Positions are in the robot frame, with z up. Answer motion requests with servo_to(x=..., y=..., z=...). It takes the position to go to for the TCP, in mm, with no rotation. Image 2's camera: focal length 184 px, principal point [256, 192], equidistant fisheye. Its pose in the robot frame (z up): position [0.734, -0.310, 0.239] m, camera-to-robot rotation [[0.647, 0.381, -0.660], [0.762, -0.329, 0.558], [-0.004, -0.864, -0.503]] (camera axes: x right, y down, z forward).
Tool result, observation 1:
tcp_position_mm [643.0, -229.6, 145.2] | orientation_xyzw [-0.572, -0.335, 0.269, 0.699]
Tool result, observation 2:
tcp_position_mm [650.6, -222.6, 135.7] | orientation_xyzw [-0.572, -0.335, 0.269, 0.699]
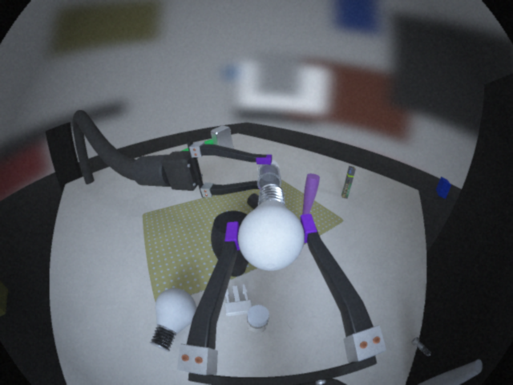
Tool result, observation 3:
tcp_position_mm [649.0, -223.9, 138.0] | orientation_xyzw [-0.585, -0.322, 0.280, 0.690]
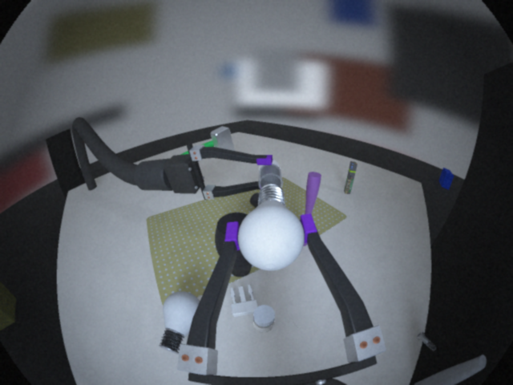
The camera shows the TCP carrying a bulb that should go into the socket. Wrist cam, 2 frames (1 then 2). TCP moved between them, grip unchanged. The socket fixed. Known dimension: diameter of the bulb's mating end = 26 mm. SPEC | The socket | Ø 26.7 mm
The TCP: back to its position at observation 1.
servo_to(x=643.0, y=-229.6, z=145.2)
